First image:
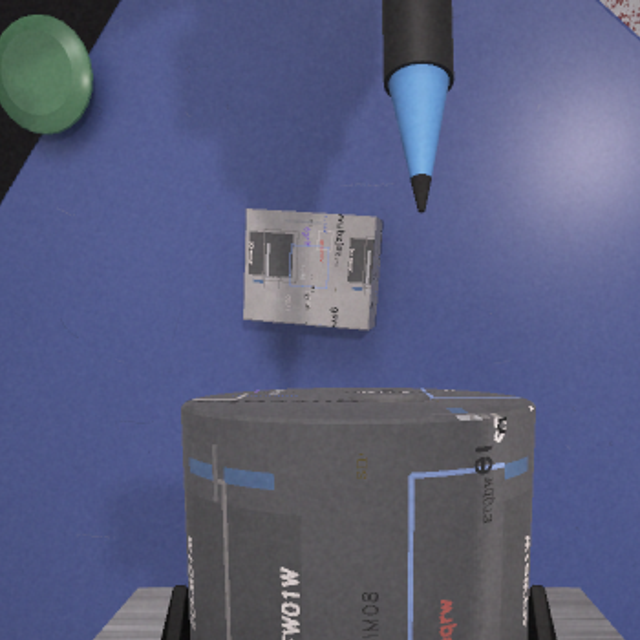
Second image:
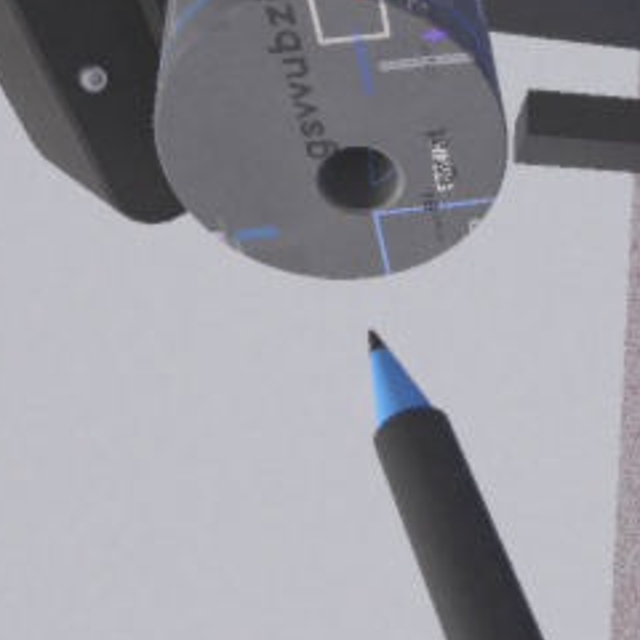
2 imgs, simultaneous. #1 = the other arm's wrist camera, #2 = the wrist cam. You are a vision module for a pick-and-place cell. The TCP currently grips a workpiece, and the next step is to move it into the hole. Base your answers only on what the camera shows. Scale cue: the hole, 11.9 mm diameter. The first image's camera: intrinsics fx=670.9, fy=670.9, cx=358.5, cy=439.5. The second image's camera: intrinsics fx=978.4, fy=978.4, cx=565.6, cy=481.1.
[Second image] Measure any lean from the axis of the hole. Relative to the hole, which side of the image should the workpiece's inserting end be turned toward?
Right

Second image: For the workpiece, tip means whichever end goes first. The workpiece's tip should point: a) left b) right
b

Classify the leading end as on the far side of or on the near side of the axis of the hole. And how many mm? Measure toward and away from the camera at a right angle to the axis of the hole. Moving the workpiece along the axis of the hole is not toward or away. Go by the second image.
far side, 4.3 mm

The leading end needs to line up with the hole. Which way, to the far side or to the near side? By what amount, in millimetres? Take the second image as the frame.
near side, 4.3 mm

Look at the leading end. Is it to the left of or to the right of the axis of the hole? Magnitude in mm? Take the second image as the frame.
right, 0.2 mm

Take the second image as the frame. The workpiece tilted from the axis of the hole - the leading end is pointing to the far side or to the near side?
far side

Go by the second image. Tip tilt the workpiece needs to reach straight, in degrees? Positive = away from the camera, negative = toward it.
-2.6°
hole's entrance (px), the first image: (391,398)
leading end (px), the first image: (421,211)
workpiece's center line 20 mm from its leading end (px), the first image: (418,79)
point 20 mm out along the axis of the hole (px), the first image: (391,262)
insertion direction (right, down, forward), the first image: [0.00, 0.99, 0.15]
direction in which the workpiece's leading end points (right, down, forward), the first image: [0.02, 1.00, -0.08]
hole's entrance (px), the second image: (360,181)
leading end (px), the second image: (371,332)
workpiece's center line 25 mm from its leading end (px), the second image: (424,465)
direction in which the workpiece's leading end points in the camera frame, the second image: [-0.38, -0.76, 0.53]
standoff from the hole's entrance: 27.2 mm
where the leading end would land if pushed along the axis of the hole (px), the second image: (363,204)
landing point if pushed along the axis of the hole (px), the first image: (419,398)
